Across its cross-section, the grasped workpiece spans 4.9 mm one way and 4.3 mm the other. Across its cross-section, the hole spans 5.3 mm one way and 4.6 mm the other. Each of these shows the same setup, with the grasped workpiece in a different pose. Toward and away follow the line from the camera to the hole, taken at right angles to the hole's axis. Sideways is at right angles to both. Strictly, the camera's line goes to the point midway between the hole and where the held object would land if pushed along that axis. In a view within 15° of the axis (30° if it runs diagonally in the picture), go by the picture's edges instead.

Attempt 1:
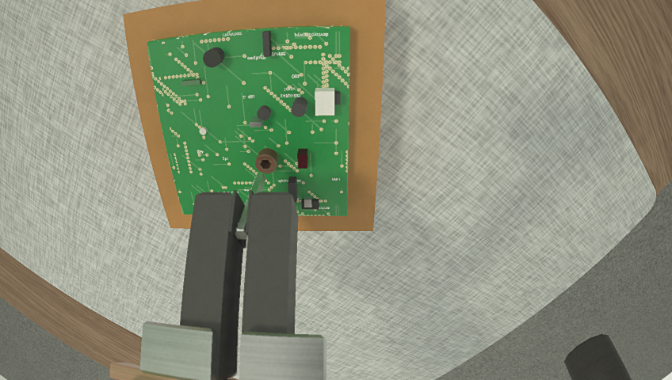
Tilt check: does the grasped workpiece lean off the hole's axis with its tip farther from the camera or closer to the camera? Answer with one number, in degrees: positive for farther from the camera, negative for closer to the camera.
0
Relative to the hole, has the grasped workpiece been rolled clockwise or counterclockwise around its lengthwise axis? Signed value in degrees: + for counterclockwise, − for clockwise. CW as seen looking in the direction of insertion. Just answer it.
0
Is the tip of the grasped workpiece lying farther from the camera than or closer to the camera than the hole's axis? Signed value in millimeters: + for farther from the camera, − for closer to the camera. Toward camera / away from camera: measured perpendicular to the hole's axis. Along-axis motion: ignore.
0.0
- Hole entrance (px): [265, 164]
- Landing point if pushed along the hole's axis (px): [265, 164]
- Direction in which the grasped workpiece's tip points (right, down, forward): [0.00, -0.53, 0.85]

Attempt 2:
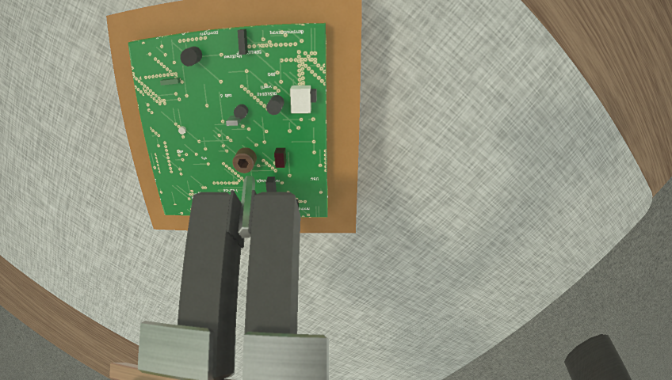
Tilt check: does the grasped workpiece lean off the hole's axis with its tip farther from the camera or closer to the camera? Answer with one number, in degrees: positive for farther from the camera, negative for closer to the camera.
6
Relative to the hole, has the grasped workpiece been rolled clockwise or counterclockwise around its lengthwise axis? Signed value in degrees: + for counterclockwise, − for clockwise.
-10
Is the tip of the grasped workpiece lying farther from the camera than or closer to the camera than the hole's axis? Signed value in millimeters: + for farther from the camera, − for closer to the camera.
0.0
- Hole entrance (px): [242, 163]
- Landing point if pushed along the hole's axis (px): [254, 169]
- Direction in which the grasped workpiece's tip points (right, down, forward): [-0.17, -0.49, 0.85]

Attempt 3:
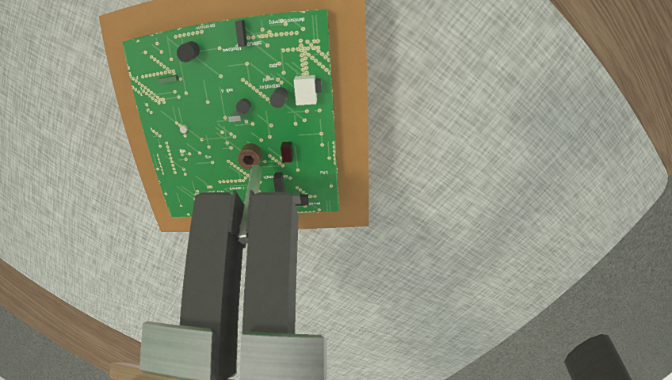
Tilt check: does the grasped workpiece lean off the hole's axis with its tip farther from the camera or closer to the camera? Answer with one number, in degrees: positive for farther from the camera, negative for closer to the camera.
-9
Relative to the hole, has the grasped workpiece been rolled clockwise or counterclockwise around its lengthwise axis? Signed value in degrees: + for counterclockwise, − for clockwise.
2
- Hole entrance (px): [248, 160]
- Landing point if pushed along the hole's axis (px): [259, 163]
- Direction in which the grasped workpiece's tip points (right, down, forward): [-0.04, -0.68, 0.73]

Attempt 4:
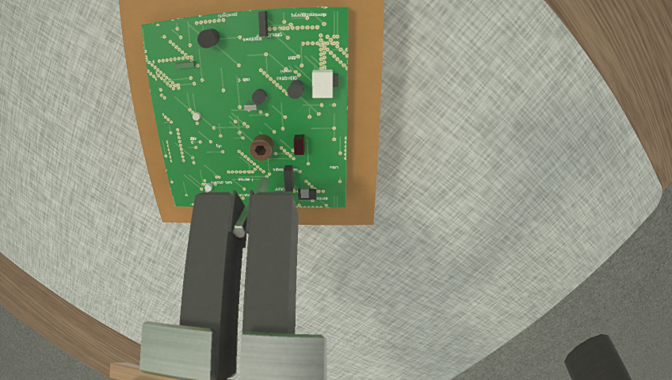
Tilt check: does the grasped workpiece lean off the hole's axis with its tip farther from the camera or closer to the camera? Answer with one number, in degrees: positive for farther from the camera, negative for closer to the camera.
1
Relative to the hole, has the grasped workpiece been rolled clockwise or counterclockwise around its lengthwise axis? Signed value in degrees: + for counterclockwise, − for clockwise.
0
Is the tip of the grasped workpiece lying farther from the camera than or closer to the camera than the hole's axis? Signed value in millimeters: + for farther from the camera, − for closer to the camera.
8.6
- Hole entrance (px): [260, 150]
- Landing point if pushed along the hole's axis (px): [267, 172]
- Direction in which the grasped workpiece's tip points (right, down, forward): [0.05, -0.46, 0.89]

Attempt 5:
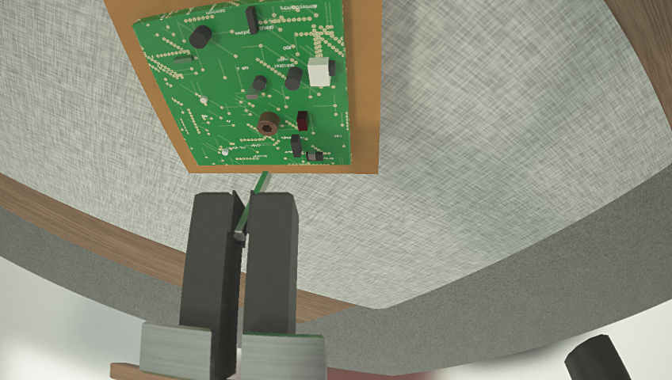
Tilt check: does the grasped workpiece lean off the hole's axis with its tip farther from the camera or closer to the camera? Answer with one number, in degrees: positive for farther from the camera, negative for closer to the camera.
17
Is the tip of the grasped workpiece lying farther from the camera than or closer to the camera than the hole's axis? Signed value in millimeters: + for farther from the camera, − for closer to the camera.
0.6
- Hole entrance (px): [266, 129]
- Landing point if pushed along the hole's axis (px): [277, 132]
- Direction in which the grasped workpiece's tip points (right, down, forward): [0.09, -0.57, 0.82]

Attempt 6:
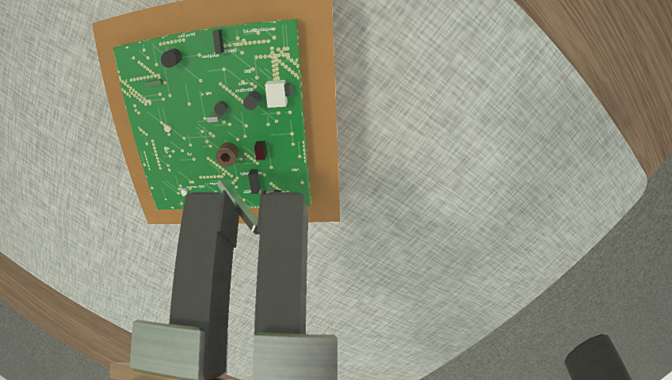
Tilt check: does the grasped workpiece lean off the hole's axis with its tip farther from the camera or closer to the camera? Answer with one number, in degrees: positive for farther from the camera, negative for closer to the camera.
22
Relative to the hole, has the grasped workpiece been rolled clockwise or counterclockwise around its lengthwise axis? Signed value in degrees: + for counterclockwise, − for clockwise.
-4
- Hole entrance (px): [225, 157]
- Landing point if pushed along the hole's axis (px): [233, 161]
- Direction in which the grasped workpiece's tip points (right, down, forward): [-0.57, -0.43, 0.70]

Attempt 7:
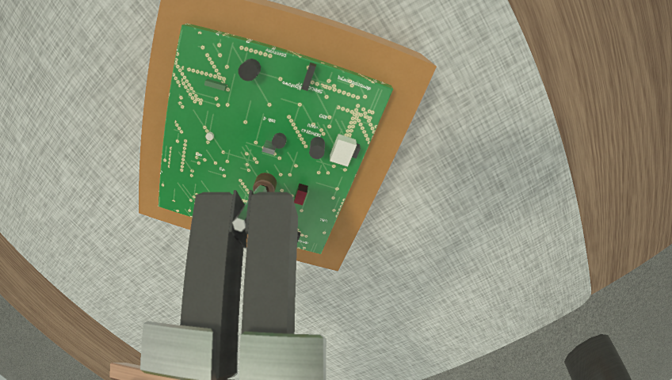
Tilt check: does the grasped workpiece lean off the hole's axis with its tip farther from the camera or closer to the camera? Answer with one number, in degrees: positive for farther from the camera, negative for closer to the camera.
14
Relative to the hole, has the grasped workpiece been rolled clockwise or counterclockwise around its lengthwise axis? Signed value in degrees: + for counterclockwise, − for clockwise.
0
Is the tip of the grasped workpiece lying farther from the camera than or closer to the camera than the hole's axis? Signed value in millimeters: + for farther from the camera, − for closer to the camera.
-2.4
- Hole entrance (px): [263, 190]
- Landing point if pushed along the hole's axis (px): [263, 185]
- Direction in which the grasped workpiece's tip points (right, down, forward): [0.00, -0.30, 0.95]

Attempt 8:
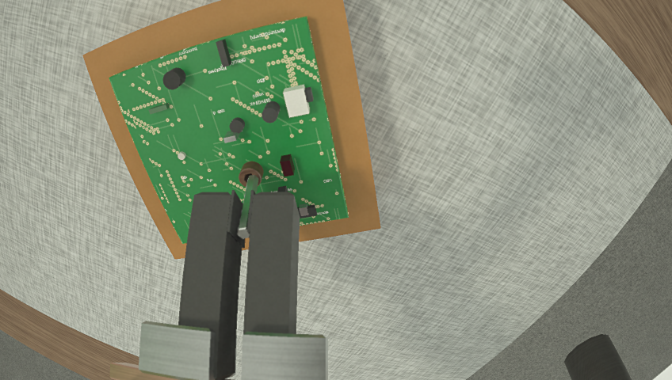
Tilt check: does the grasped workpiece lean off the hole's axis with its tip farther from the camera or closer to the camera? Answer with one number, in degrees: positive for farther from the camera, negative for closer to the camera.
3
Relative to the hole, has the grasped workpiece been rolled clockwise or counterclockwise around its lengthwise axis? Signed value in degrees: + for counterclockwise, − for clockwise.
-3
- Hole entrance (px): [249, 178]
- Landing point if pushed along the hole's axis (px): [253, 178]
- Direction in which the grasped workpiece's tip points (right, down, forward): [-0.12, -0.50, 0.86]
